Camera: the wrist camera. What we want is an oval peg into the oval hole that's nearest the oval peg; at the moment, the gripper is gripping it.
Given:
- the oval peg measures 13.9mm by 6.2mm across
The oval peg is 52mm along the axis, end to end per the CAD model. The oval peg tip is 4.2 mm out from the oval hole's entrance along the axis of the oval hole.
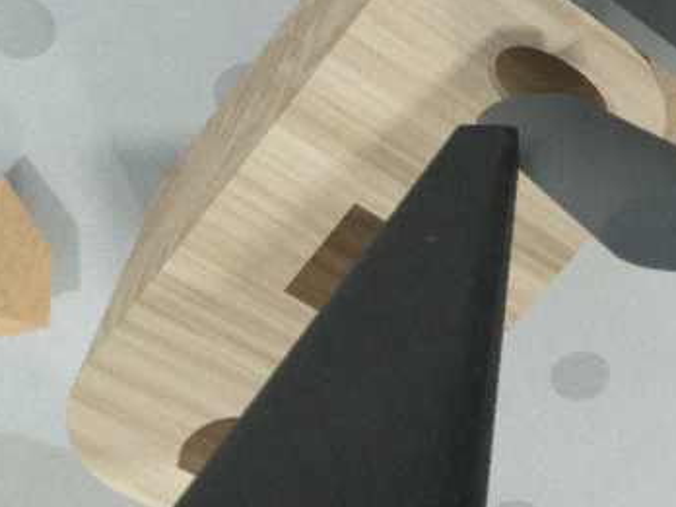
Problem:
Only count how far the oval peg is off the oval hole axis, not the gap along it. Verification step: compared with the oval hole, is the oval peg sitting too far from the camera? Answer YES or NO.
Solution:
YES

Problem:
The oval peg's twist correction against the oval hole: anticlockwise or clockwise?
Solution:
The twist correction is clockwise.

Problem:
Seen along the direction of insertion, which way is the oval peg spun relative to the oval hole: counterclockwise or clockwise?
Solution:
It's spun counterclockwise.

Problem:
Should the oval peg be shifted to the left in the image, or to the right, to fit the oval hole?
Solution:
It should be shifted to the right.

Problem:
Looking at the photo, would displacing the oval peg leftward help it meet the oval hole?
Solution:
No

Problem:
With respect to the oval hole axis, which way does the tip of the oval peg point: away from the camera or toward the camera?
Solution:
Away

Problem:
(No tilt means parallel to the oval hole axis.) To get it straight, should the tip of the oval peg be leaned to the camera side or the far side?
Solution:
Lean it 16° to the camera side.

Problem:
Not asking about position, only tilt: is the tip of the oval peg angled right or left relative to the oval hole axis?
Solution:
Left

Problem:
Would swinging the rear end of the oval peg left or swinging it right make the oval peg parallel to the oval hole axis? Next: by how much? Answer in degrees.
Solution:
11° left

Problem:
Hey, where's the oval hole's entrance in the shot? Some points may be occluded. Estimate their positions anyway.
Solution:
(553, 93)

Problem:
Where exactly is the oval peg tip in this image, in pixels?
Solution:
(539, 121)

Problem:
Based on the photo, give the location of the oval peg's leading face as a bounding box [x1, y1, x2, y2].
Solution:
[476, 93, 599, 149]

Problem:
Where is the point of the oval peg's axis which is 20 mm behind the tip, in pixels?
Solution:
(584, 151)

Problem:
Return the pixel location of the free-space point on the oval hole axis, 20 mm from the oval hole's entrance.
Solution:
(569, 179)

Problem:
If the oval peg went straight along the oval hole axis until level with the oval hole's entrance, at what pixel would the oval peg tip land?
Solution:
(536, 105)
